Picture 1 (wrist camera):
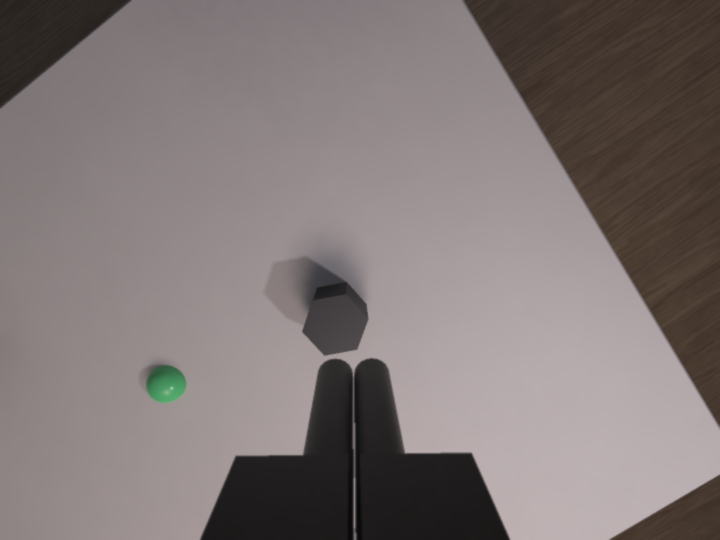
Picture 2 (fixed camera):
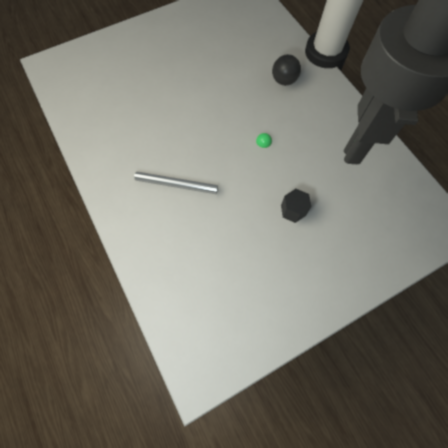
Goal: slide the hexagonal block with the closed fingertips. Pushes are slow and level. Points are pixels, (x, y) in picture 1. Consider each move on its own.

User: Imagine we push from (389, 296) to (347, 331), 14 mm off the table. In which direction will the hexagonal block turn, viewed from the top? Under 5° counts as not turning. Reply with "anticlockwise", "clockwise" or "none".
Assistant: clockwise

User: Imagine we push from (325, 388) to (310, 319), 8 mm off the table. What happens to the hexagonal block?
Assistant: It slides, and turns clockwise by about 40° (seen from above).
